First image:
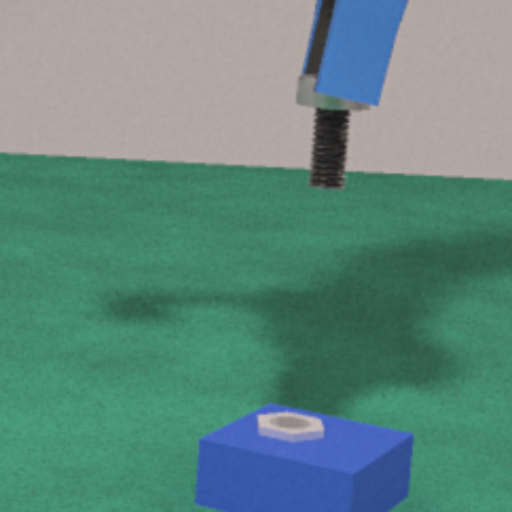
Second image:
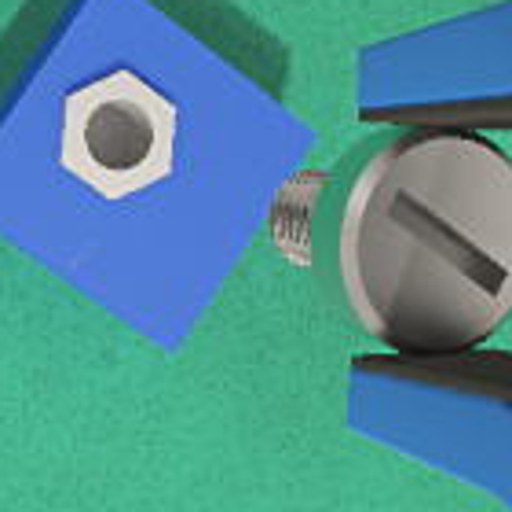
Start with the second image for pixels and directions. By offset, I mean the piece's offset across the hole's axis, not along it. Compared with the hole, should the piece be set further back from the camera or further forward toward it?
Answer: Further forward
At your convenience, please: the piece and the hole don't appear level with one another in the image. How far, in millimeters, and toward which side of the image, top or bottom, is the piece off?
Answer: Toward the bottom, 8.7 mm
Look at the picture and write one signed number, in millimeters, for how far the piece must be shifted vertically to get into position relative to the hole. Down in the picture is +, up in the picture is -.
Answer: -8.7 mm
